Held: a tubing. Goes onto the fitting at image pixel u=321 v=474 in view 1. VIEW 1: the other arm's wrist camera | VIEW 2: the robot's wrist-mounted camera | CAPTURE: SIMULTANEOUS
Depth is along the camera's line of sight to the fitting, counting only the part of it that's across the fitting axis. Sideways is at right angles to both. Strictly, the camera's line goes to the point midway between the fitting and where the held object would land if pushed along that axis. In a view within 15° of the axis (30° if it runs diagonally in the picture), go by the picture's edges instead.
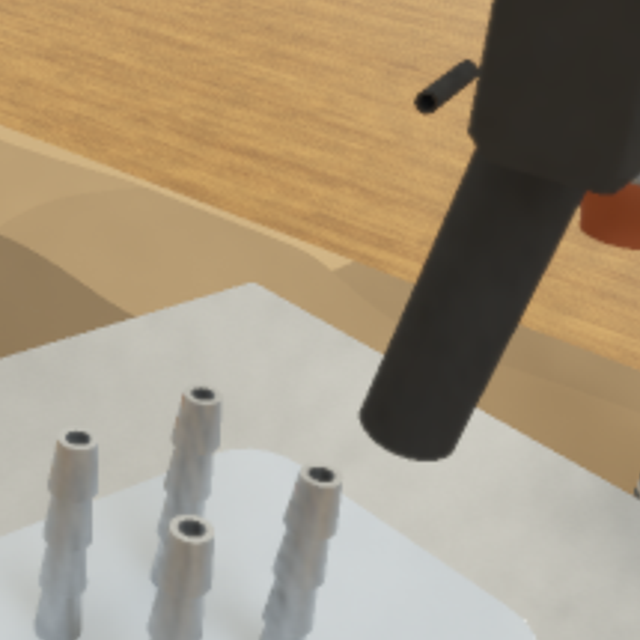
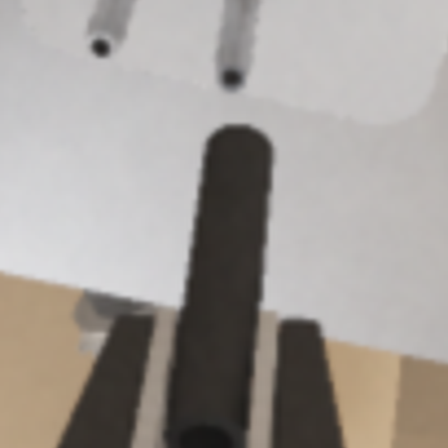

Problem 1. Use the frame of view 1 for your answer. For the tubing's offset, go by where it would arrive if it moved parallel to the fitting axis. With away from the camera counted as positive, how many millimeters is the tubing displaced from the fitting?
-0.9 mm
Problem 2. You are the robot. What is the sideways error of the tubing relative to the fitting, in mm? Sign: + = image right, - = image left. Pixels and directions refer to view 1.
+5.7 mm
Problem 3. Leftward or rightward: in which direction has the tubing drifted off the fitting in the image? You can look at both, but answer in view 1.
Rightward
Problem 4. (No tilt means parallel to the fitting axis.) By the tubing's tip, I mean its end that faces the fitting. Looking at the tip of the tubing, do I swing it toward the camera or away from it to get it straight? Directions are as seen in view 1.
Toward
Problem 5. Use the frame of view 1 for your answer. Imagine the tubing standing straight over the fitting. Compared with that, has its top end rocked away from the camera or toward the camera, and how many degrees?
Toward the camera, 4 degrees.
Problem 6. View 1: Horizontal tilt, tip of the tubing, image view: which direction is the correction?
Right
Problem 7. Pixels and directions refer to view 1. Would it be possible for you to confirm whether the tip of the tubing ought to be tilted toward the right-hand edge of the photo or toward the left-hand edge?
It ought to be tilted toward the right-hand edge.
